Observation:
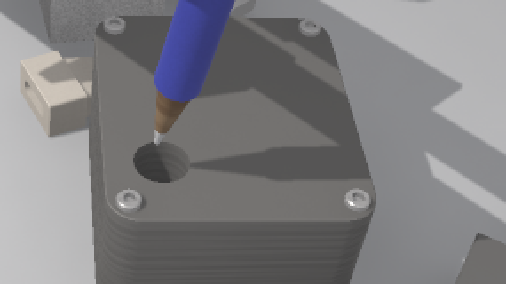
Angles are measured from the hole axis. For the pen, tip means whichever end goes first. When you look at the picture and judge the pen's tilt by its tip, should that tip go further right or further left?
The tip should go further right.

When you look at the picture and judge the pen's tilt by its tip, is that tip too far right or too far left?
The tip is too far left.

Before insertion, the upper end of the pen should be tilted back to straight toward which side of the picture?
Left

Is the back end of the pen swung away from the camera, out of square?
No

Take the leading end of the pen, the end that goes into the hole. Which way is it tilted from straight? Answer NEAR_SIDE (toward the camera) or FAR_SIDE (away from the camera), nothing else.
FAR_SIDE

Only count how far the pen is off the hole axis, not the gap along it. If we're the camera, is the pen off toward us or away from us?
toward us

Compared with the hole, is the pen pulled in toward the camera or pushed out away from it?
Pulled in

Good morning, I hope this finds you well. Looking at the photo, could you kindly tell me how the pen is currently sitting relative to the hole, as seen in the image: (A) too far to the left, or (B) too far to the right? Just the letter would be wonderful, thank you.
A
